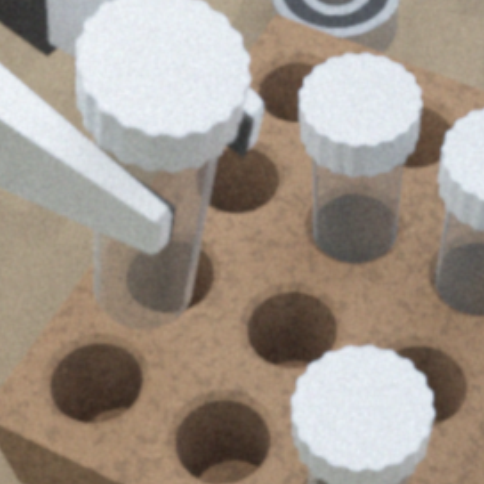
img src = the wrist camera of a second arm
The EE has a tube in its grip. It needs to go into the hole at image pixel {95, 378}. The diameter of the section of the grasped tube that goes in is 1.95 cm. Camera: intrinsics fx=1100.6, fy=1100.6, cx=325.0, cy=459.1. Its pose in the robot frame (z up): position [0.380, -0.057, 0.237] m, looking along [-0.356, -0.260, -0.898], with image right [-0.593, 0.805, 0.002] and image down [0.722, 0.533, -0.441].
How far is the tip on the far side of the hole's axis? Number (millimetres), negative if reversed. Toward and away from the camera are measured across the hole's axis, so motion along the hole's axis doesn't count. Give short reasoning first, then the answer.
Tip at (142, 287), hole at (95, 378)
Gap along the axis ≈ 20.9 mm
Pushed straight in, it lands at (156, 343)
Its miss has a component of 16.9 px to the far side
Scale that way ≈ 3.93 px/mm
Offset = 16.9 / 3.93 = 4.3 mm
Answer: 4.3
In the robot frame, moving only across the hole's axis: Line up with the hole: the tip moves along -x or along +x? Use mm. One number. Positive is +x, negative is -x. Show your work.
Move right ≈ -14.8 mm, along [-0.82, 0.57, 0.00]
Move to the far side ≈ -4.3 mm, along [-0.57, -0.82, 0.00]
x: -14.8 × -0.82 + -4.3 × -0.57 = 14.6 mm
Answer: 14.6
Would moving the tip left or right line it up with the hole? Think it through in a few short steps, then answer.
Tip at (142, 287), hole at (95, 378)
Gap along the axis ≈ 20.9 mm
Pushed straight in, it lands at (156, 343)
Its miss has a component of 69.4 px right
Scale that way ≈ 4.68 px/mm
Offset = 69.4 / 4.68 = 14.8 mm
Answer: Left
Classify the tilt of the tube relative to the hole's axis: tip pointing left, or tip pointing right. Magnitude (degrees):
8 degrees left
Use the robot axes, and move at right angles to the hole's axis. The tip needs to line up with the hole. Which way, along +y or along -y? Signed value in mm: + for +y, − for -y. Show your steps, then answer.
Move right ≈ -14.8 mm, along [-0.82, 0.57, 0.00]
Move to the far side ≈ -4.3 mm, along [-0.57, -0.82, 0.00]
y: -14.8 × 0.57 + -4.3 × -0.82 = -4.9 mm
Answer: -4.9
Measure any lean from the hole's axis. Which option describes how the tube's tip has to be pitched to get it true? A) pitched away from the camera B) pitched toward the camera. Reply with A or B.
B
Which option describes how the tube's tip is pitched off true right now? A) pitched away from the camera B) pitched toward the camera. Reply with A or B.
A
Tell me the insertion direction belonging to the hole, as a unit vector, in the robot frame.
[0.00, 0.00, -1.00]
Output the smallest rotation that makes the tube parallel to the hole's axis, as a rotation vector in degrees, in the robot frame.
[14, 0, 0]
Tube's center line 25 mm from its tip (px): (148, 225)
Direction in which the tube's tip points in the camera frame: [-0.20, 0.31, 0.93]
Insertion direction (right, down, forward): [0.00, 0.44, 0.90]
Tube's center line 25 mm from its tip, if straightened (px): (122, 207)
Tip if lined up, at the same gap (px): (75, 325)
